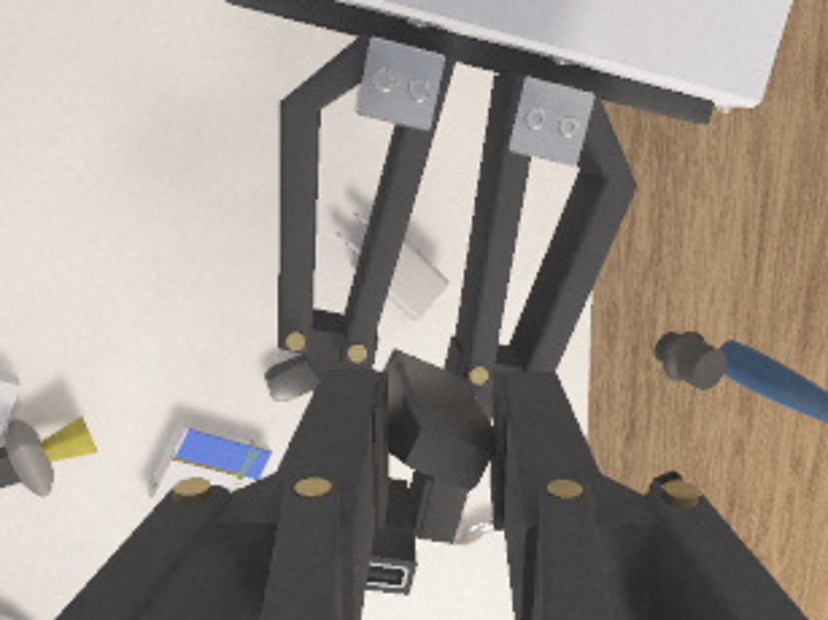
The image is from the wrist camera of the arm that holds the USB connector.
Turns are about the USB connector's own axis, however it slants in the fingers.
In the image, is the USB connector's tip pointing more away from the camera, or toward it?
Away

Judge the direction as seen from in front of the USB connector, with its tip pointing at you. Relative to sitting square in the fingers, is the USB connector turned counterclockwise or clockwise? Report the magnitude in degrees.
Counterclockwise, 25 degrees

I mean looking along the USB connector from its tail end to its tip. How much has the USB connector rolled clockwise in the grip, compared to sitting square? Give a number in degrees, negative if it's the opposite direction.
25
